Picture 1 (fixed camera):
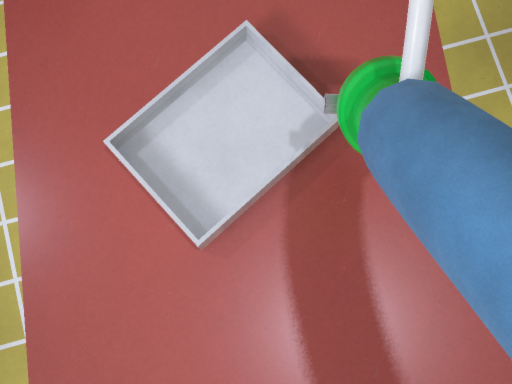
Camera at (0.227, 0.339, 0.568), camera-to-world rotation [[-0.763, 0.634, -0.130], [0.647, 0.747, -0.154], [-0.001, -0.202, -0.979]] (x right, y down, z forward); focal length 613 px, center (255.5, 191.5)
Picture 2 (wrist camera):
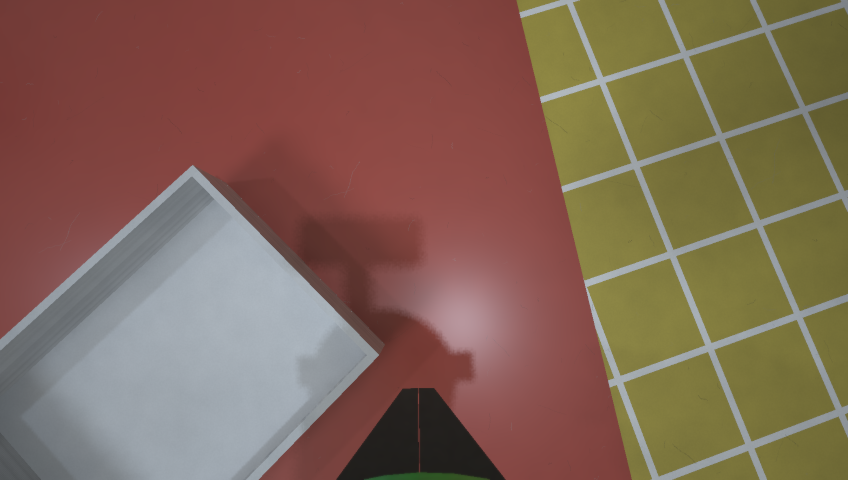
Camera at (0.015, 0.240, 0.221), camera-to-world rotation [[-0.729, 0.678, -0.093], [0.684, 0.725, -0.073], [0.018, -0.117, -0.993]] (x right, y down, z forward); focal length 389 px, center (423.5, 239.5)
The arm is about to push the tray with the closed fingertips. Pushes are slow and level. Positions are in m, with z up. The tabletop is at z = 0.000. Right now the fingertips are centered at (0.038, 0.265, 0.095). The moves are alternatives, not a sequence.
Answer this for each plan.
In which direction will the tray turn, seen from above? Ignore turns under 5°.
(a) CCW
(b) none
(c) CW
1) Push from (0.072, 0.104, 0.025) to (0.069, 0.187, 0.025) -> c
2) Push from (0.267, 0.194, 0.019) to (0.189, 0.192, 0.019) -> b
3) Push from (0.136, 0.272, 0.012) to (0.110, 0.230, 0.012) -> a
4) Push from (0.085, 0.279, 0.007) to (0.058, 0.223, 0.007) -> a
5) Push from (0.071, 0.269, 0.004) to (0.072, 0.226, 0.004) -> a
